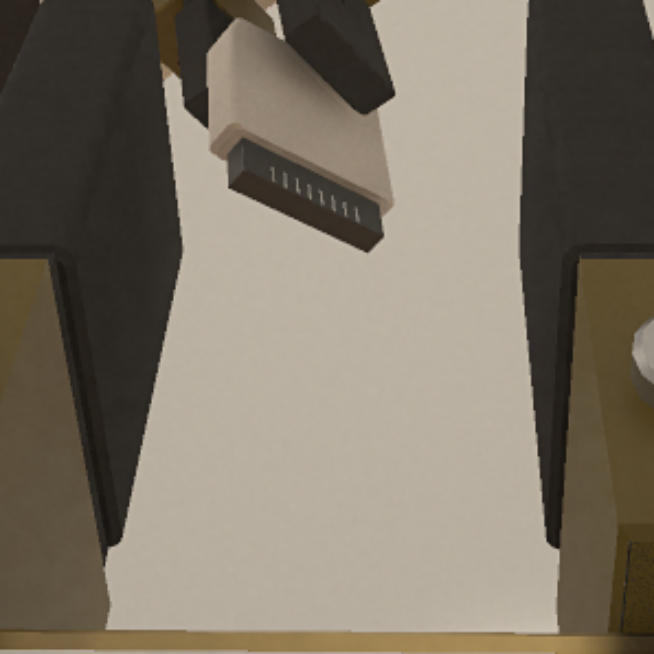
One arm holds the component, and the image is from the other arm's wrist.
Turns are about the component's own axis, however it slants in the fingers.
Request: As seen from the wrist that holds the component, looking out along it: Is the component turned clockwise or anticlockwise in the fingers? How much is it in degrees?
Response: 17.8 deg clockwise
